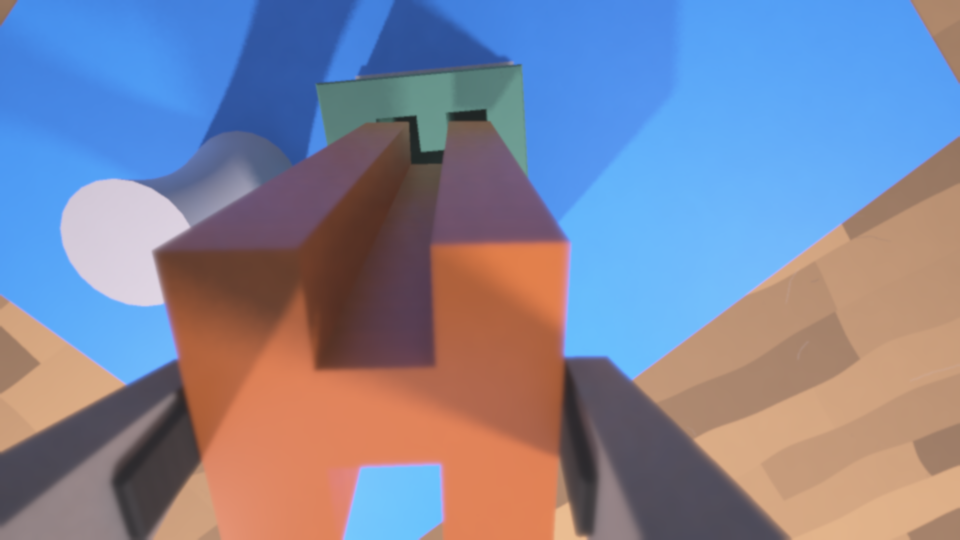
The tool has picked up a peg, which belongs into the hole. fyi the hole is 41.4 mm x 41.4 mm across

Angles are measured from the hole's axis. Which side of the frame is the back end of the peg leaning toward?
Right

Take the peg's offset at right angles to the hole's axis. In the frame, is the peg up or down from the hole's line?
It's up from the line in the frame.

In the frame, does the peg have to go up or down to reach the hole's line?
It has to go down in the frame.

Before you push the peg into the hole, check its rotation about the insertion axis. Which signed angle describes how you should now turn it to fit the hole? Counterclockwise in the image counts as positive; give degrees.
+4.6°

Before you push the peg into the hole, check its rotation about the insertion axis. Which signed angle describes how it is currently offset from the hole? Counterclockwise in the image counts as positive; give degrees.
-4.6°
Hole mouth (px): (437, 169)
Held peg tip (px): (431, 183)
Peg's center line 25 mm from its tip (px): (427, 200)
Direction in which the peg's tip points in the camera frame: [-0.04, -0.36, 0.93]

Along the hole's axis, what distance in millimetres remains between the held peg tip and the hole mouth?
Can't tell exactly when looking along the axis: probably 10 to 32 mm. A side view would settle it.
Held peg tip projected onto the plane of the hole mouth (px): (437, 167)
